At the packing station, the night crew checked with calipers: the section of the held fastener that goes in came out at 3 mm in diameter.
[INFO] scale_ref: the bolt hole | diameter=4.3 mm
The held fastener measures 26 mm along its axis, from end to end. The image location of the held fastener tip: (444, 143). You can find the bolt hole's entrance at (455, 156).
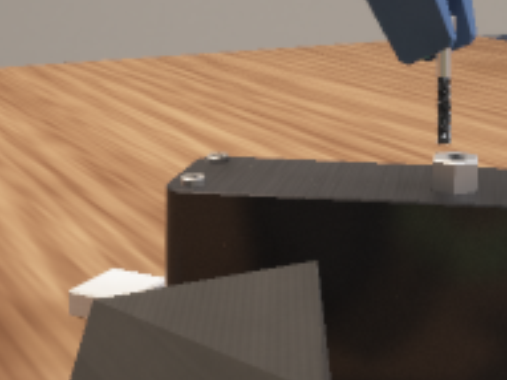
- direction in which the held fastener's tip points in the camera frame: [0.01, 1.00, 0.03]
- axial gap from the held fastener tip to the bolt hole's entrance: 0.3 cm
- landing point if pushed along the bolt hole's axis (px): (443, 157)
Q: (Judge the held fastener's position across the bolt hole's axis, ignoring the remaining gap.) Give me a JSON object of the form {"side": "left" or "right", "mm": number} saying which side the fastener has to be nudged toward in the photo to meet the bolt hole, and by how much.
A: {"side": "right", "mm": 2}
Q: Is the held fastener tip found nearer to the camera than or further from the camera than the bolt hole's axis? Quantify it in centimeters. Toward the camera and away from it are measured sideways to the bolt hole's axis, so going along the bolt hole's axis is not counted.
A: Can't tell exactly from this view: probably between 0.9 cm nearer and 0.1 cm further. I'd look again from closer, or from another side.
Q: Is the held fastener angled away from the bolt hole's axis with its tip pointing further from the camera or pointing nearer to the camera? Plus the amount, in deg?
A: Can't tell exactly from this view: probably between 27 deg nearer and 2 deg further. A closer look or another angle would help.
